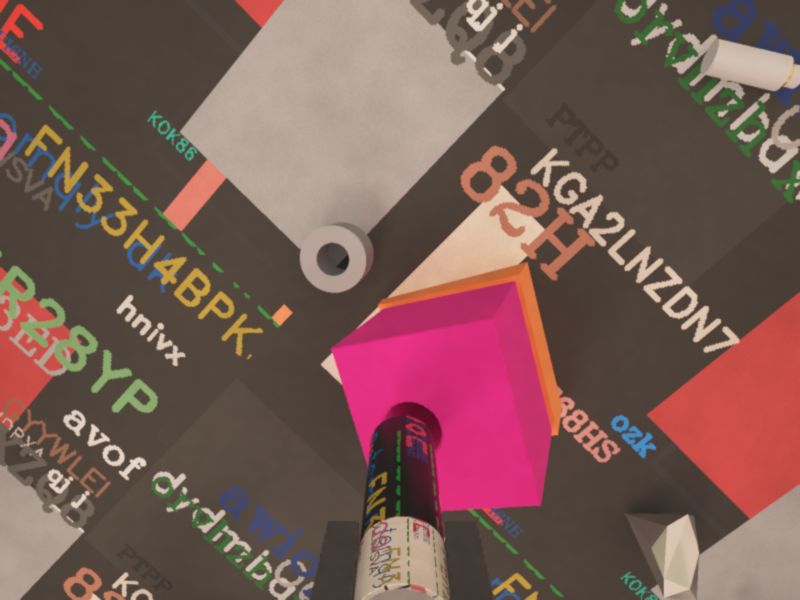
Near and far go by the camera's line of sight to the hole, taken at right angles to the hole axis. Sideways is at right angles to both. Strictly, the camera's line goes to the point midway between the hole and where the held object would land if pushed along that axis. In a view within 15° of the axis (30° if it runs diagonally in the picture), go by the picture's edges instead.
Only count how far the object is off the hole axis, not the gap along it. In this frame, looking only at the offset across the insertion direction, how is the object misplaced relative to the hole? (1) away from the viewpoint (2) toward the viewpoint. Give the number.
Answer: 2
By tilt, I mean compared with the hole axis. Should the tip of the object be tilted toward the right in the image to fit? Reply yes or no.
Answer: yes
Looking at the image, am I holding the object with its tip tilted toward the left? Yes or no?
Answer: Yes
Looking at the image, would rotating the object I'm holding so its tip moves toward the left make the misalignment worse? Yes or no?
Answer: Yes
